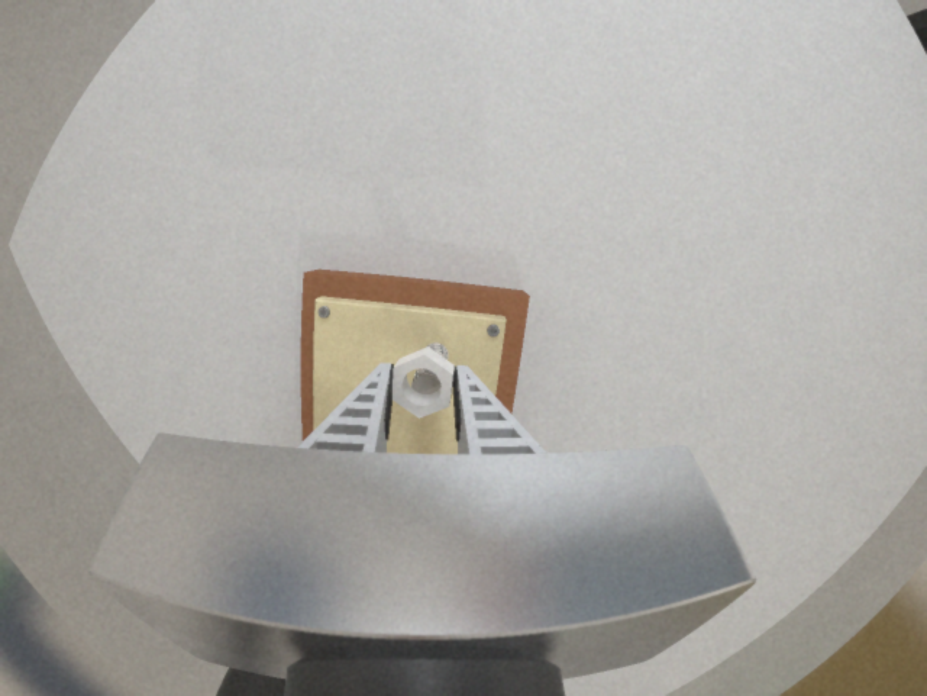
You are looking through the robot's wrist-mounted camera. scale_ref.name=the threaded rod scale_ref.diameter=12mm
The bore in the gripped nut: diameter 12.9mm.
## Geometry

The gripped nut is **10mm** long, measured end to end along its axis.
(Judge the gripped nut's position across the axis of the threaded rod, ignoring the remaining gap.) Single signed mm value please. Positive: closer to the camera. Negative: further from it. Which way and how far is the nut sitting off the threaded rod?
5.5

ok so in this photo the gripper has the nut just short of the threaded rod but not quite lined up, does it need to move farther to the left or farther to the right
farther to the right
